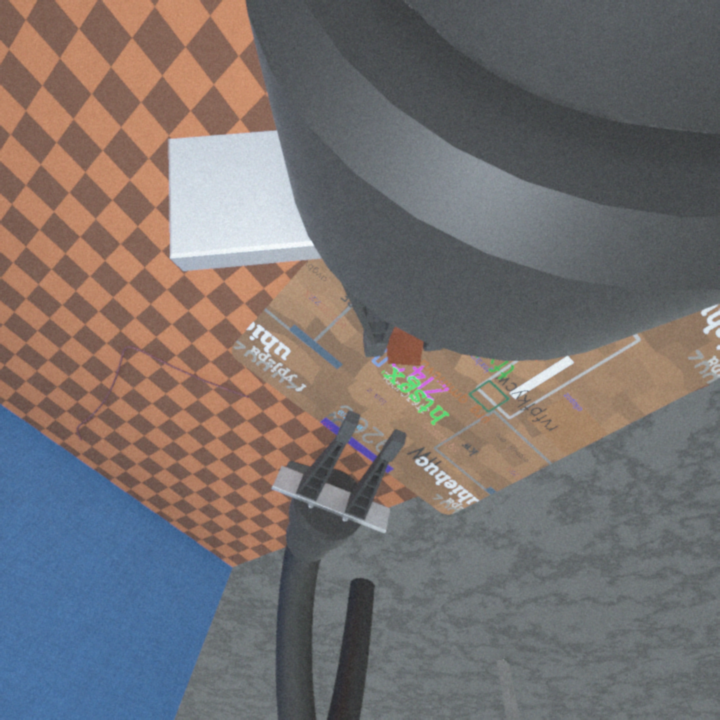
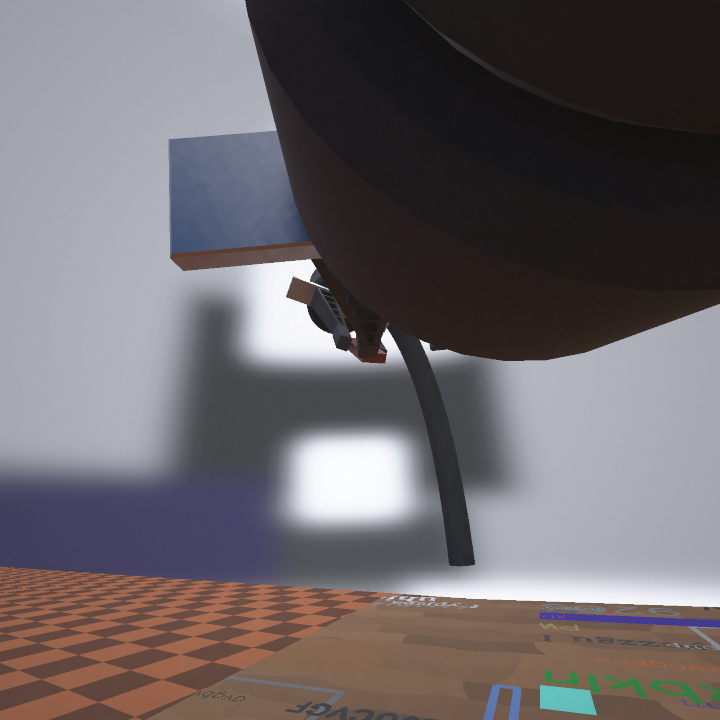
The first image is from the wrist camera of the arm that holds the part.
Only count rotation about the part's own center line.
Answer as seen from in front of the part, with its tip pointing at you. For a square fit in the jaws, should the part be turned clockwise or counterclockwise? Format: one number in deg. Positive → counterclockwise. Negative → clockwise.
-13

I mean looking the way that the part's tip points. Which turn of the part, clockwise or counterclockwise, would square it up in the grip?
counterclockwise

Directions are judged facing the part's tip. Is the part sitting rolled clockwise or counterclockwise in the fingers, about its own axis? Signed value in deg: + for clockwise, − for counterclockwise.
-13

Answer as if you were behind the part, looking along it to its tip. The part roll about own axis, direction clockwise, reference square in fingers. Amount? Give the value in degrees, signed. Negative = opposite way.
13
